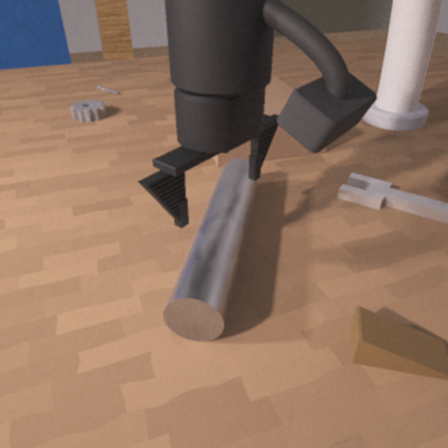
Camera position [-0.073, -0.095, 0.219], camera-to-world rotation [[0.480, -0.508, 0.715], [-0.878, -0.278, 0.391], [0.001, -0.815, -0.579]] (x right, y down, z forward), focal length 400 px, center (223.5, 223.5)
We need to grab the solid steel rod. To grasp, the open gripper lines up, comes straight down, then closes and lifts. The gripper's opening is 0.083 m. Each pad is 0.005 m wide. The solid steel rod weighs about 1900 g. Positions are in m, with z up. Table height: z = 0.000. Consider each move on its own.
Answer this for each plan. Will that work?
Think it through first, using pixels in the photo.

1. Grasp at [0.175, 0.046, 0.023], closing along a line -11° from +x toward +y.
Open fingertips: [184, 241] and [246, 198]
Their height above the table: 0.023 m
Way in: a finger hits the solid steel rod at [244, 184].
Answer: No

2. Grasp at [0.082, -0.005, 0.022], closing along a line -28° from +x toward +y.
Open fingertips: [158, 340] and [267, 287]
Their height above the table: 0.022 m
Way in: clear.
The fingers overlap it by 0.018 m from their tips.
They meet a corner or a slope.
That's too steep for friction to hold.
Answer: No
